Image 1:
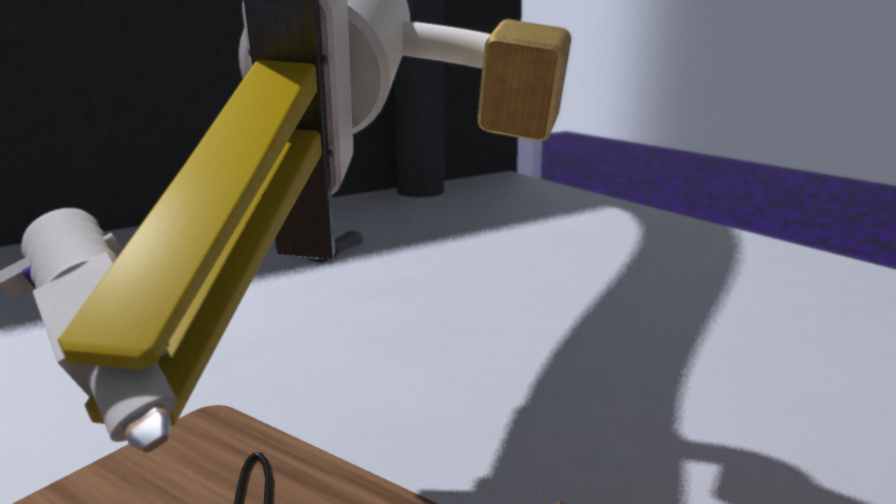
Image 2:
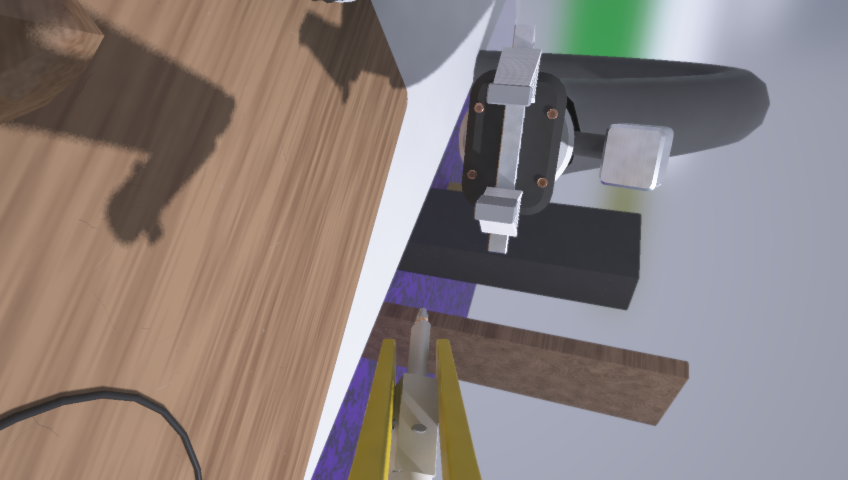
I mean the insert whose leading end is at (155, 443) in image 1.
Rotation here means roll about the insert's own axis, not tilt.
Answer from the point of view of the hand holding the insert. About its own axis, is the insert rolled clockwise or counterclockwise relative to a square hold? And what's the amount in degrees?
clockwise, 14 deg
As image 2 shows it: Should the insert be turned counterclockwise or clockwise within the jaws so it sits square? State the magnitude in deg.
counterclockwise, 14 deg
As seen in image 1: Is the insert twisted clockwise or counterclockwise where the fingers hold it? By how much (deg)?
counterclockwise, 14 deg
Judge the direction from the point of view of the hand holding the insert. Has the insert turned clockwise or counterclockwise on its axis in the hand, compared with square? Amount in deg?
clockwise, 14 deg
